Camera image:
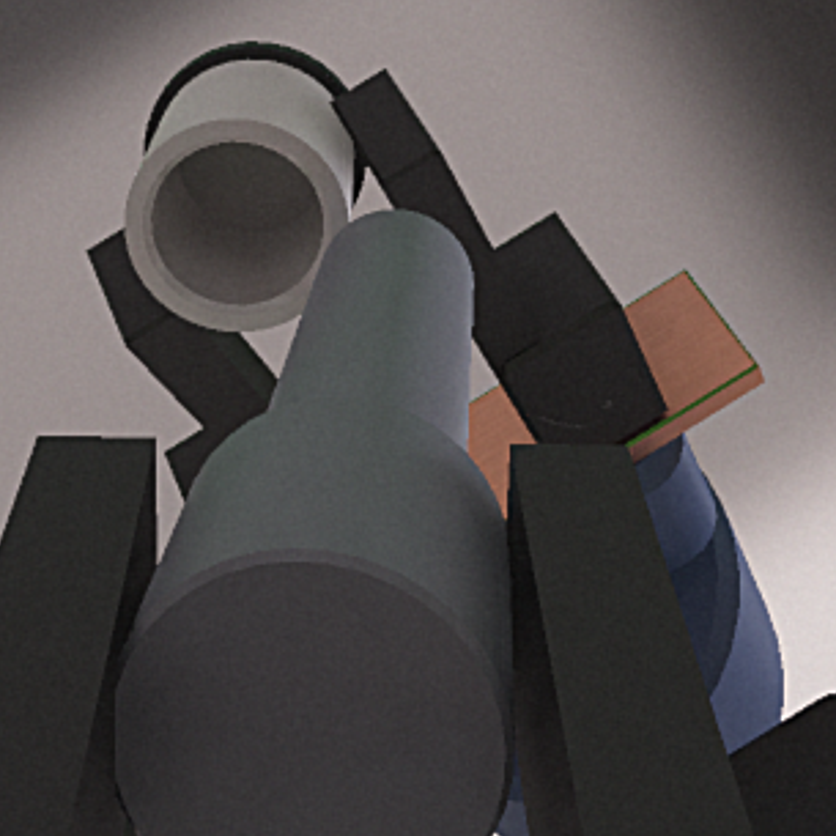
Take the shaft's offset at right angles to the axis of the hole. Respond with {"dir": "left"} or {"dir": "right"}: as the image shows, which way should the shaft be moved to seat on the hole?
{"dir": "left"}
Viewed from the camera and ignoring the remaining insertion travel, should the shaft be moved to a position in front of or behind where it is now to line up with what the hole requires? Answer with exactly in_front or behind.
in_front
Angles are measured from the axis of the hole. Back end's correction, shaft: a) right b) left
a
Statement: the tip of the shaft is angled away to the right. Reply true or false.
true
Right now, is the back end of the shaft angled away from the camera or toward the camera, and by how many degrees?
Toward the camera, 4.7 degrees
